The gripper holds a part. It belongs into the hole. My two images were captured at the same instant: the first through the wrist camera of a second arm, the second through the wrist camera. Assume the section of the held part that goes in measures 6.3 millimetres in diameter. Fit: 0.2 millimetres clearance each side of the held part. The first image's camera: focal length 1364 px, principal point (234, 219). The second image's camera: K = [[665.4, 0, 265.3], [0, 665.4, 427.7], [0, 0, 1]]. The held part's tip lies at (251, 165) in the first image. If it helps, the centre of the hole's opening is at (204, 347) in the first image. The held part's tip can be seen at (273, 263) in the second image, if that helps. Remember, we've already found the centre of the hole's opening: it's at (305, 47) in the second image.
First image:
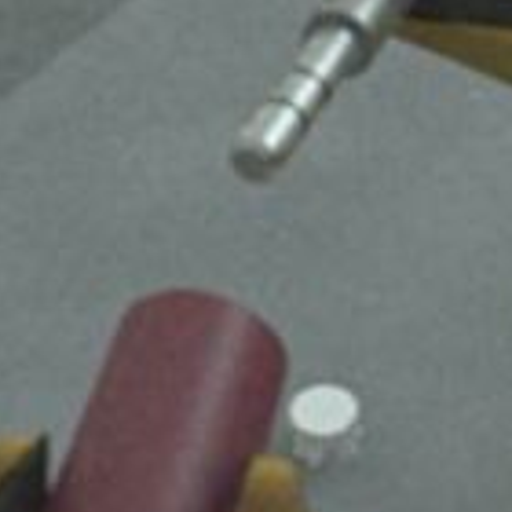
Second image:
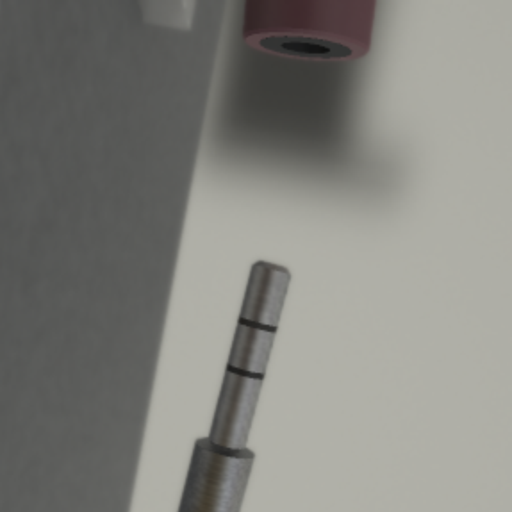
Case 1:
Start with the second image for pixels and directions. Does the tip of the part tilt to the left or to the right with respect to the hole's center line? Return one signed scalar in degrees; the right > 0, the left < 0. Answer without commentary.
9

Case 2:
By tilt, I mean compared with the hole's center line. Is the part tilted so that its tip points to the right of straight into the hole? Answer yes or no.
yes

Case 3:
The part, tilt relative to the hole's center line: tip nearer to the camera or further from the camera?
further

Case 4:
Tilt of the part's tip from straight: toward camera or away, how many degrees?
Away, 7°

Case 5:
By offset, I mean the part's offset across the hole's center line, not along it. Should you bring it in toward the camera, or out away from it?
In toward the camera

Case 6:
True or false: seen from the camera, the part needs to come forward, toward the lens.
True

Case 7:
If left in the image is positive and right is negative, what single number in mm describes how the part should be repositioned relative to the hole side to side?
-1.4 mm

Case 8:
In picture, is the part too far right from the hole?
No
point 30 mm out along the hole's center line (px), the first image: (271, 150)
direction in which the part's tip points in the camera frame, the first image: [-0.38, 0.55, -0.74]
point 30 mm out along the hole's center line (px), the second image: (281, 273)
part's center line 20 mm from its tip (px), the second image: (240, 388)
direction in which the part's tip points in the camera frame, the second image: [0.26, -0.94, -0.21]
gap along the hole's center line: 29.0 mm
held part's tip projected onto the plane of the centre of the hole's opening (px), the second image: (295, 50)
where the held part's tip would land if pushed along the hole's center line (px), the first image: (183, 355)

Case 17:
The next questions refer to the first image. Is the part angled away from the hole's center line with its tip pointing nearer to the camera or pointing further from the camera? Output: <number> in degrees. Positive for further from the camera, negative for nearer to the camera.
-5

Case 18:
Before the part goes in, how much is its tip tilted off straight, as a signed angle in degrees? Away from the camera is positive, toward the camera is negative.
-5°
